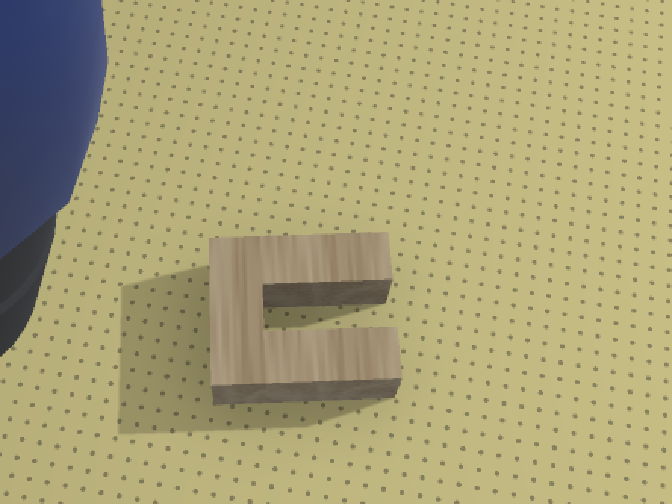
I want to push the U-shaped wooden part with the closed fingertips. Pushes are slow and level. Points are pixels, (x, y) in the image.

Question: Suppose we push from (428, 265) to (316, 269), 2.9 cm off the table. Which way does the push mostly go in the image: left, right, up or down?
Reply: left

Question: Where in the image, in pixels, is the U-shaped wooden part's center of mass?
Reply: (294, 318)

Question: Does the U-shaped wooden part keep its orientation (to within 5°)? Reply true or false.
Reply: false
